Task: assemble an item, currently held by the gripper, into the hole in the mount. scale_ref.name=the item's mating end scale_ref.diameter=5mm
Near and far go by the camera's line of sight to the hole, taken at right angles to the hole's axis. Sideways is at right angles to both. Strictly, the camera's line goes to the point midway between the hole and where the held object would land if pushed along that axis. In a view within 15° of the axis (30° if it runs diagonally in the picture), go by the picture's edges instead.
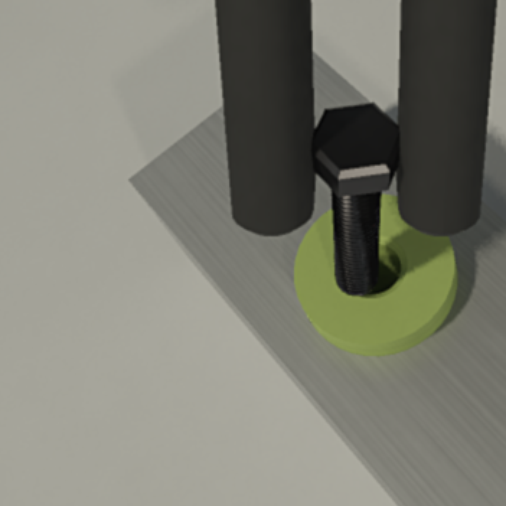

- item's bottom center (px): (356, 277)
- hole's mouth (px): (373, 266)
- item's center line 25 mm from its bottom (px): (356, 151)
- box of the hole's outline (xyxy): [345, 241, 400, 291]
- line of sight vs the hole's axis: 25°
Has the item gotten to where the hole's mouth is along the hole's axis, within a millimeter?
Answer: yes
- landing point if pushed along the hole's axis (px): (357, 279)
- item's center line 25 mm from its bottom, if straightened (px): (309, 168)
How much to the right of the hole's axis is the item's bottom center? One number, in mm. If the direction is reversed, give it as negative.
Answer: -2.2
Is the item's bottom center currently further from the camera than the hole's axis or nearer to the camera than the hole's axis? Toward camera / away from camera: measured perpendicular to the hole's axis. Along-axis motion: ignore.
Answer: nearer
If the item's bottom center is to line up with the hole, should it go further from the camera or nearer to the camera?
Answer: further
